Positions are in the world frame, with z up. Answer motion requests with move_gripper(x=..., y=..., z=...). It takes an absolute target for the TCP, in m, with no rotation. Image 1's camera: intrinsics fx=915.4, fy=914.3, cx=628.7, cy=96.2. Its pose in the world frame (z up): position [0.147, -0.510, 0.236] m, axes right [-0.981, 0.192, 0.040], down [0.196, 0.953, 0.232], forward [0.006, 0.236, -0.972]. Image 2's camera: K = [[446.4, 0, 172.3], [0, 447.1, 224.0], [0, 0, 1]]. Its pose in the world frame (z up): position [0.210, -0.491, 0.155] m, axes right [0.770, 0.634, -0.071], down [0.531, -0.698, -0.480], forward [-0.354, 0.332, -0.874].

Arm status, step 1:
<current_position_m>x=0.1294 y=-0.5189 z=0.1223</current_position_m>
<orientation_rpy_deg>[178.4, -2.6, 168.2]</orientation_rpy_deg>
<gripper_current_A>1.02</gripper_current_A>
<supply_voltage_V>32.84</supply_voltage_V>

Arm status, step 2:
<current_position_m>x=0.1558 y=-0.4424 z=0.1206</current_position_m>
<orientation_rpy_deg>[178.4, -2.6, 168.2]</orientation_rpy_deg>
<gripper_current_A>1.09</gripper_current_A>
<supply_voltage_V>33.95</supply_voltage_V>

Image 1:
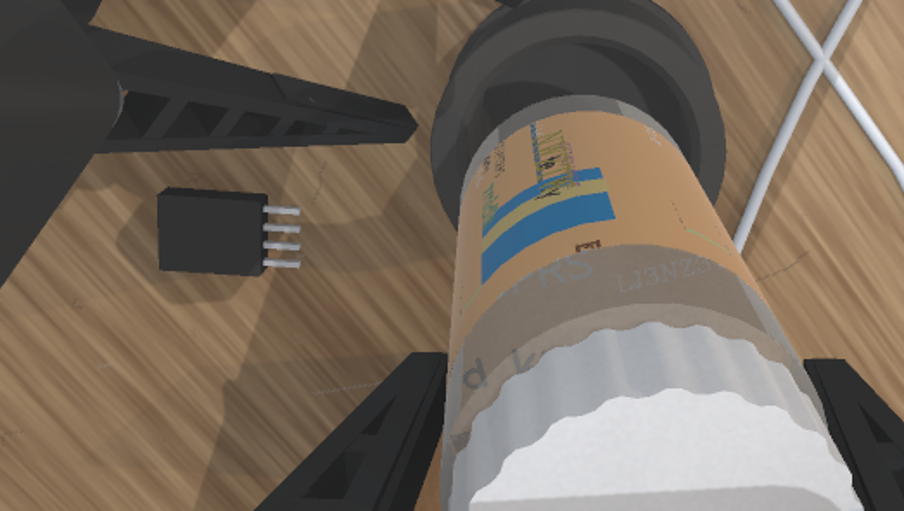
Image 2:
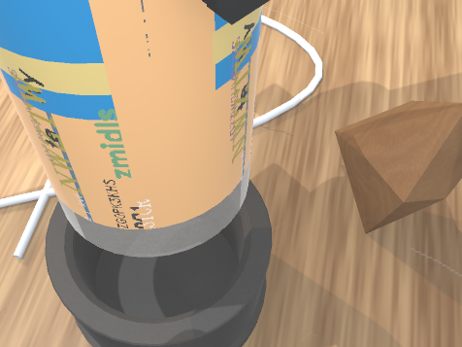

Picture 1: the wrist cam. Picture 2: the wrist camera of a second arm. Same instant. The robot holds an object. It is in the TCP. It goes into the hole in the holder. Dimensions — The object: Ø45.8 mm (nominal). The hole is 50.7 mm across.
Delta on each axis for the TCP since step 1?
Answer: x=0.0264 y=0.0765 z=-0.0017
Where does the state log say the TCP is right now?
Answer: x=0.1558 y=-0.4424 z=0.1206
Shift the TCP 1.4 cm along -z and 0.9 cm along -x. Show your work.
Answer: Now at x=0.1558 y=-0.4424 z=0.1206
Move by x=-0.0090 y=0.0000 z=-0.0140
x: 0.1558 - 0.0090 = 0.1468
y: -0.4424 + 0.0000 = -0.4424
z: 0.1206 - 0.0140 = 0.1066
=> move_gripper(x=0.1468, y=-0.4424, z=0.1066)
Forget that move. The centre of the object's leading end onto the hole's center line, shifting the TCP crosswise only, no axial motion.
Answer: move_gripper(x=0.1553, y=-0.4446, z=0.1206)
